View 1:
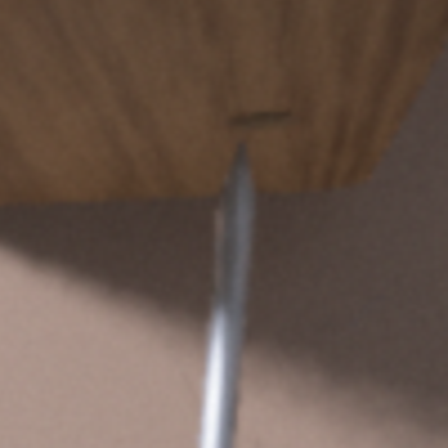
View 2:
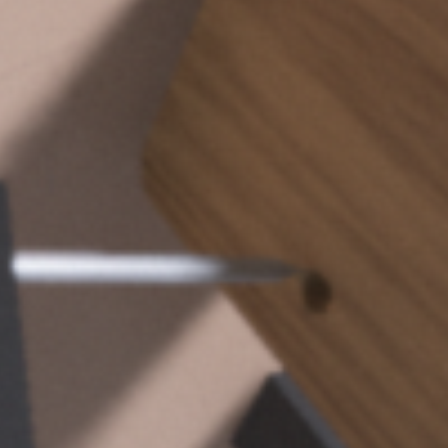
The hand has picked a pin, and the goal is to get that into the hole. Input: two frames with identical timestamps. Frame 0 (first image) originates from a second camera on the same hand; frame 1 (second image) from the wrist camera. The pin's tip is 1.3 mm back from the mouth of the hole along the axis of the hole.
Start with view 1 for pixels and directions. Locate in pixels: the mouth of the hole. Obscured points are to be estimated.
(264, 120)

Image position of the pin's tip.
(242, 141)

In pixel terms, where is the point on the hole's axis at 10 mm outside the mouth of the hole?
(268, 229)

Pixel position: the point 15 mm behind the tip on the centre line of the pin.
(229, 299)

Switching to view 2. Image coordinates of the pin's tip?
(300, 270)

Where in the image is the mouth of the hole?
(312, 294)

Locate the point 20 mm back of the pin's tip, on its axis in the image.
(191, 269)

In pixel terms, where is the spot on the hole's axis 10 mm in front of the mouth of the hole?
(255, 299)

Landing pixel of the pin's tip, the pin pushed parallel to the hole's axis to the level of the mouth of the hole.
(307, 269)

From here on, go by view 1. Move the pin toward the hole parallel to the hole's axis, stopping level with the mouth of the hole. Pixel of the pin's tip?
(241, 127)

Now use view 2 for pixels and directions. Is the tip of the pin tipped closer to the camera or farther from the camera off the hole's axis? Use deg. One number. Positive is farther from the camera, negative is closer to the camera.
5

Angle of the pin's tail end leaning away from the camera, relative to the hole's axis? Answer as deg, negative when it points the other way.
-5

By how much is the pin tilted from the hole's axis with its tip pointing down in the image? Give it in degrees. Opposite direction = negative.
4
